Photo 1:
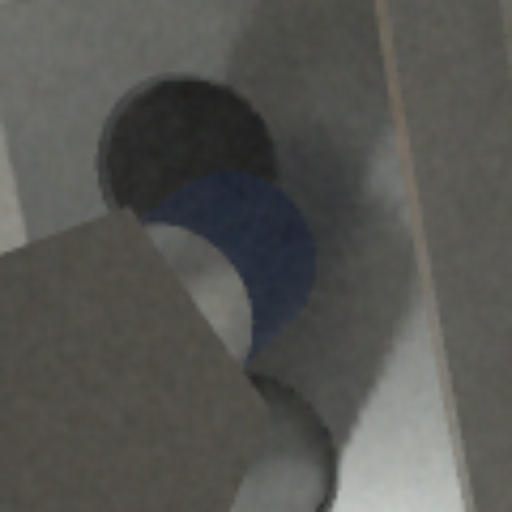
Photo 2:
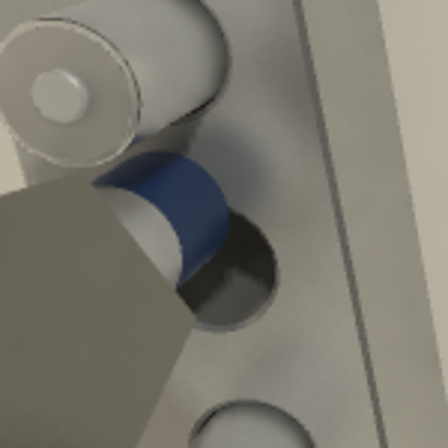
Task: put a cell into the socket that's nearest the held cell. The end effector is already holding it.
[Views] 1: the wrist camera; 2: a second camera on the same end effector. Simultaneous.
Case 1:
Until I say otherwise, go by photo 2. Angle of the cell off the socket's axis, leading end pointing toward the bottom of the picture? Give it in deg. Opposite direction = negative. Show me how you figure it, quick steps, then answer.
Leading end at [168, 210]
10 mm back along its center line: [133, 236]
If it were straight, that would be at [133, 236]
The difference has a component of 0.0 px toward the top of the picture
At about 8.89 px/mm, that's 0.0 / 8.89 = 0.0 mm
Its tail end leans asin(0.0 / 10) = 0° that way
Answer: 0

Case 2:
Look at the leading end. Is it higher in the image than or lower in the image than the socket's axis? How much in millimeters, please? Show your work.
Leading end at [168, 210], socket at [208, 267]
Gap along the axis ≈ 0.1 mm
Pushed straight in, it lands at [168, 209]
Its miss has a component of 58.7 px toward the top of the picture
Scale that way ≈ 8.25 px/mm
Offset = 58.7 / 8.25 = 7.1 mm
Answer: 7.1 mm higher

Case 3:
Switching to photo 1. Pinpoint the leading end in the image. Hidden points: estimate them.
[236, 255]

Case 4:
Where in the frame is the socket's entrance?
[187, 171]

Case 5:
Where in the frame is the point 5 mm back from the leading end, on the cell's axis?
[214, 274]

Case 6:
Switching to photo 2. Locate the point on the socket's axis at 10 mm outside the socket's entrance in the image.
[177, 297]

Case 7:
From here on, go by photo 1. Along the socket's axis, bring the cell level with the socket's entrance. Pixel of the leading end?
[237, 254]

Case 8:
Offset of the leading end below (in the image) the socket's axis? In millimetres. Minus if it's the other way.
7.1

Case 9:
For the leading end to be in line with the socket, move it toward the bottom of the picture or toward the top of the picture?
Up
